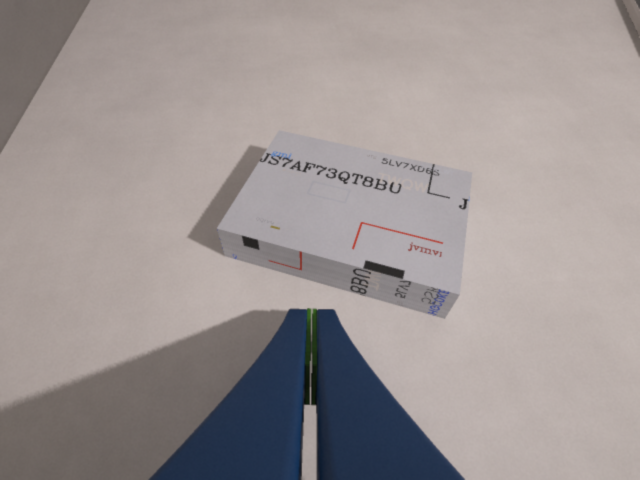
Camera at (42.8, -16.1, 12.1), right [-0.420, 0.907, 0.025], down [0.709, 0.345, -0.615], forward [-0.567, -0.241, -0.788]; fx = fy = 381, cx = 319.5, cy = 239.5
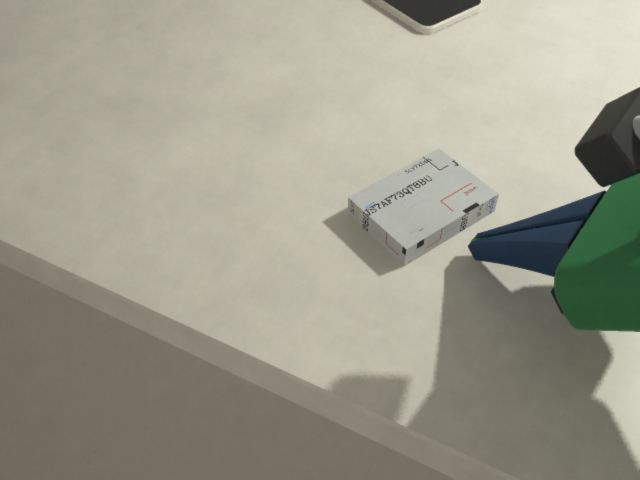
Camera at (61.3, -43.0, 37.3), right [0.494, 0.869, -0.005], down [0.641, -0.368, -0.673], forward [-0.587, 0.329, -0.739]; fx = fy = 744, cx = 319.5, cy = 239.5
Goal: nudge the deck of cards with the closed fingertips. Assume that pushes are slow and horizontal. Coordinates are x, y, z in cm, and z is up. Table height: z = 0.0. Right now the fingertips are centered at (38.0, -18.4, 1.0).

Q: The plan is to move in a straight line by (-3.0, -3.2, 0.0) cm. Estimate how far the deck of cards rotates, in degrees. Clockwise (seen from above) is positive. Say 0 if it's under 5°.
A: 21
